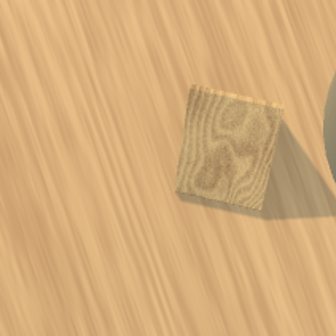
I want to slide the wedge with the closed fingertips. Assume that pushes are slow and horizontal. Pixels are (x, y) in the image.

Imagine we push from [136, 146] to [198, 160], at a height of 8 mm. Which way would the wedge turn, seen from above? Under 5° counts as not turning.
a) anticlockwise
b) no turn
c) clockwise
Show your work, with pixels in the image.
In the image, it goes mostly right.
The center of mass is at [230, 138].
The push's line passes below the center of mass.
Pushing right, below the center of mass, turns it counterclockwise.
Answer: a
